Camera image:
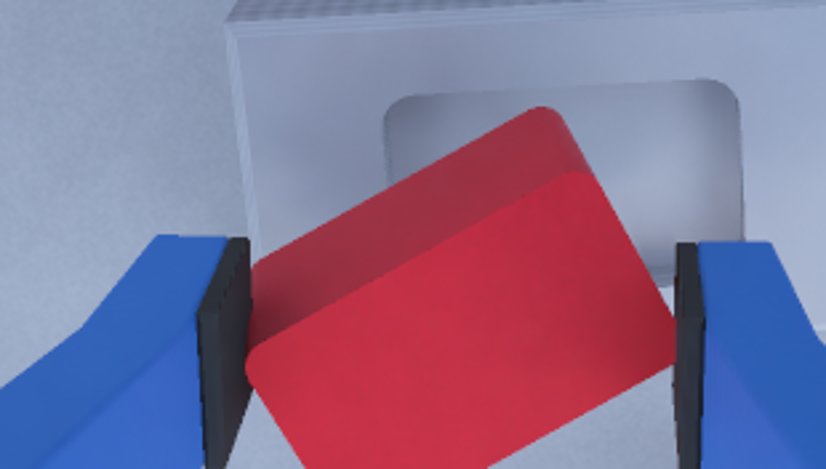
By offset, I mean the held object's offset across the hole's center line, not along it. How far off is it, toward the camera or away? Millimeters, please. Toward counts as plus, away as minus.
-3.8 mm
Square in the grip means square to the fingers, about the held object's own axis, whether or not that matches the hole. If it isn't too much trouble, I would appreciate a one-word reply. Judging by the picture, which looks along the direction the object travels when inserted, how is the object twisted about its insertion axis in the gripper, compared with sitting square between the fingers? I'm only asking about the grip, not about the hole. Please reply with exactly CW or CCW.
CCW
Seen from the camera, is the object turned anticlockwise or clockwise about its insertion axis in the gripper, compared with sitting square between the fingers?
Anticlockwise
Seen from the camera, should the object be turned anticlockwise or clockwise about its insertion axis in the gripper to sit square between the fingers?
Clockwise
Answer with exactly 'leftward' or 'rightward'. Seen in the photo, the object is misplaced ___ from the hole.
leftward
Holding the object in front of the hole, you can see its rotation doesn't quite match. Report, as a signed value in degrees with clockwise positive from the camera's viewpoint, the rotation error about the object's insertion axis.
-24 degrees
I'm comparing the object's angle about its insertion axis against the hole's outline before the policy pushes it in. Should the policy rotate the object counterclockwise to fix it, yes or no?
No.
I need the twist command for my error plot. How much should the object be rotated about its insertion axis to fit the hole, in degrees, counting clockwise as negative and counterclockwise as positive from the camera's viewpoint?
-24°
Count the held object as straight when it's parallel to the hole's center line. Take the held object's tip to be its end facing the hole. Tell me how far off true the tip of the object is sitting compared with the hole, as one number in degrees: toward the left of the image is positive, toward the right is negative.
8°
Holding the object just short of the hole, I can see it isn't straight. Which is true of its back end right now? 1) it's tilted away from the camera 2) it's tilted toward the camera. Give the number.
2
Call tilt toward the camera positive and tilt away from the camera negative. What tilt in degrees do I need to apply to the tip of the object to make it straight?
+5°
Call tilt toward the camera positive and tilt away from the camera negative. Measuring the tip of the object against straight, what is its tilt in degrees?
-5°
